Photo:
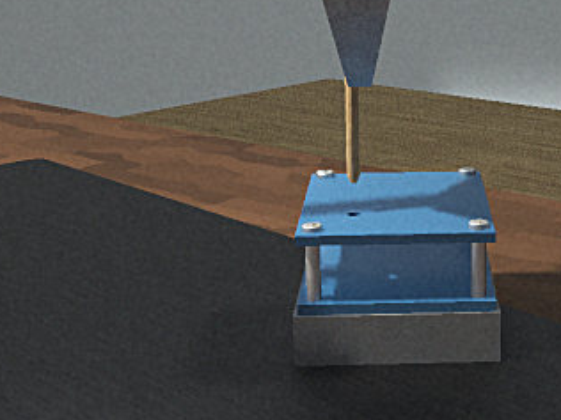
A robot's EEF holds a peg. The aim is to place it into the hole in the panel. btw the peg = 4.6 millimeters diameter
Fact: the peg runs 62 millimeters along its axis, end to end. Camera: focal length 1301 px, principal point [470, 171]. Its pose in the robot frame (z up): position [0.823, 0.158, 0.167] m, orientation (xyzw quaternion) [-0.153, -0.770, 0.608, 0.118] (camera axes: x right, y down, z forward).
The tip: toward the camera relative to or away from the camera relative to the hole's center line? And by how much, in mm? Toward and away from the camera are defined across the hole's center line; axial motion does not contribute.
Unclear from this view: probably between 0 mm and 11 mm away. I'd look again from closer, or from another side.
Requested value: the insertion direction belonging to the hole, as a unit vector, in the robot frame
[0.00, 0.00, -1.00]
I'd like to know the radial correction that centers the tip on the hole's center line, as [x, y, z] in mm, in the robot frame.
[1.1, 2.8, 0.0]
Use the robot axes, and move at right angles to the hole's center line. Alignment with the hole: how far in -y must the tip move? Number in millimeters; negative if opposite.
-3
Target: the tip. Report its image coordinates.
[353, 182]
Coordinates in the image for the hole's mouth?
[354, 214]
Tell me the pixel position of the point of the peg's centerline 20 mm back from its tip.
[352, 127]
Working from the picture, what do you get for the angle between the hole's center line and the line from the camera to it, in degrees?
75
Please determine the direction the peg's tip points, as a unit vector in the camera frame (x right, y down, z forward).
[0.01, 0.98, 0.20]
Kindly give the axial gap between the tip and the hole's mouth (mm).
11
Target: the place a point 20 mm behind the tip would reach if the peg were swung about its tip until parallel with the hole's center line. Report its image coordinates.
[352, 127]
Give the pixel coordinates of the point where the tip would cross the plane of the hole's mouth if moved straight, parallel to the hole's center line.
[354, 211]
